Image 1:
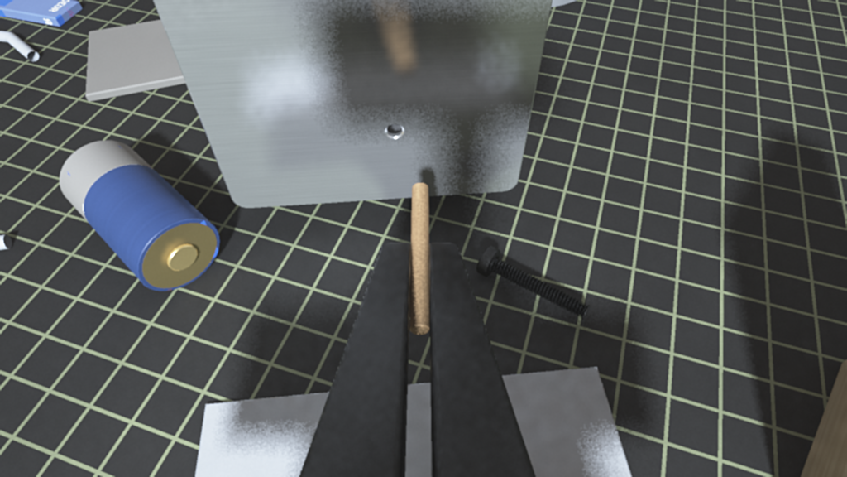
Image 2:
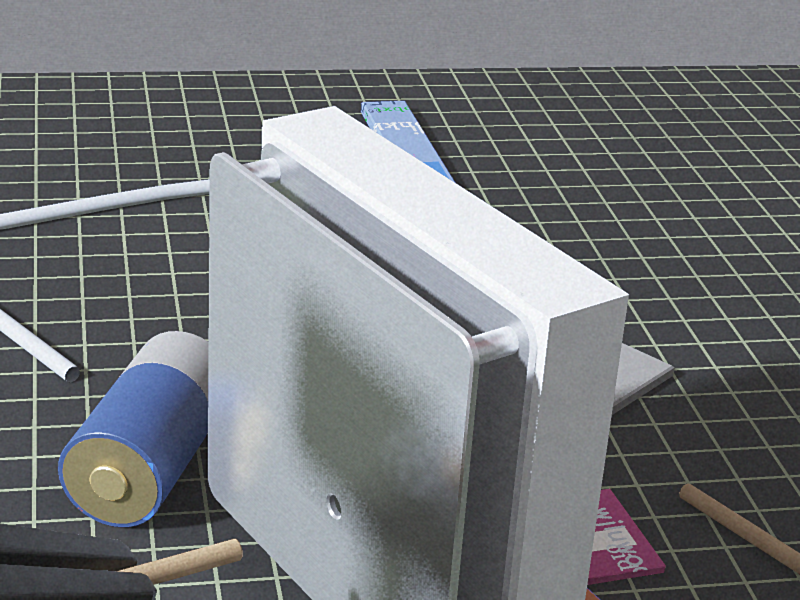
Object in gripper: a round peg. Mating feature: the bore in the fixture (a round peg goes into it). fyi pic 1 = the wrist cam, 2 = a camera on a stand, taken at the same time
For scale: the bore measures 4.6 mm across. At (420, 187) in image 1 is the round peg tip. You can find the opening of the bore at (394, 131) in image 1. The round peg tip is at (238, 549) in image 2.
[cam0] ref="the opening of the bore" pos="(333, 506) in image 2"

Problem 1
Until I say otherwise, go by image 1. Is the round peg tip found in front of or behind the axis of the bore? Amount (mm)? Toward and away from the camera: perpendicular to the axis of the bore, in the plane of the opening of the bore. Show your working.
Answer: Image 1: tip at (420, 187), bore at (394, 131)
Image 2: tip at (238, 549), bore at (333, 506)
Let g be the gap along the axis, d the offset away from image 1's camera, and s the offset to the right in image 1
s ≈ 5.4 mm
In image 1 it looks 14.6 mm out along the axis: 0.65 g + 0.76 d - 0.02 s = 14.6
In image 2 it looks 1.7 mm across the axis (down is positive): 0.79 d + 0.62 s = 1.7
Solving: g = 25.1 mm, d = -2.1 mm
Answer: In front, 2.1 mm

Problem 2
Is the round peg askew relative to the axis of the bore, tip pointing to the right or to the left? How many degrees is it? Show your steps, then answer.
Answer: Tip at (420, 187)
30 mm back along its center line: (419, 285)
If it were straight, that would be at (431, 285)
The difference has a component of 11.8 px to the left
At about 4.49 px/mm, that's 11.8 / 4.49 = 2.6 mm
Its tail end leans asin(2.6 / 30) = 5° that way, so its tip points to the right
Answer: Right, 5°

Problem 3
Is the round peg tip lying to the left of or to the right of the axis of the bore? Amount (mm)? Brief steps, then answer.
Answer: Tip at (420, 187), bore at (394, 131)
Gap along the axis ≈ 25.0 mm
Pushed straight in, it lands at (412, 123)
Its miss has a component of 19.0 px to the right
Scale that way ≈ 3.51 px/mm
Offset = 19.0 / 3.51 = 5.4 mm
Answer: Right, 5.4 mm
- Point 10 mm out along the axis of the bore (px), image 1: (396, 155)
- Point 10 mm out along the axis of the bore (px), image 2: (291, 521)
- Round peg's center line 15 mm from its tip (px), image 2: (165, 569)
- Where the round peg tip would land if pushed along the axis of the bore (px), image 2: (348, 510)
